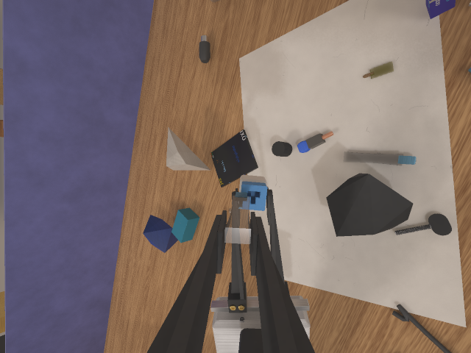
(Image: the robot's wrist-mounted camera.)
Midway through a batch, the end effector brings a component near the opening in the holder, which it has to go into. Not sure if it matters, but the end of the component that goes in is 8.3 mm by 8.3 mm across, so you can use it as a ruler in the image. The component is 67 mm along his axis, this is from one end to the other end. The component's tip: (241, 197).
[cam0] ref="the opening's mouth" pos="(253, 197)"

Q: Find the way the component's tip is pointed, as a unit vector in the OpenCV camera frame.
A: [0.05, -0.18, 0.98]

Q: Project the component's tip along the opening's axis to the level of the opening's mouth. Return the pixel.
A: (241, 197)

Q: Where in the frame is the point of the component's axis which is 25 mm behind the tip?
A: (240, 207)

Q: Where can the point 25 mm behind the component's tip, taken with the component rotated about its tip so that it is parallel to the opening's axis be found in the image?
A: (240, 207)

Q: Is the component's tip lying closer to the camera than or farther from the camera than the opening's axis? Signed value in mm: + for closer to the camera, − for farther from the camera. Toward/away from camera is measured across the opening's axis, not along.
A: 1

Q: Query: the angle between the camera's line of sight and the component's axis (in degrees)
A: 16
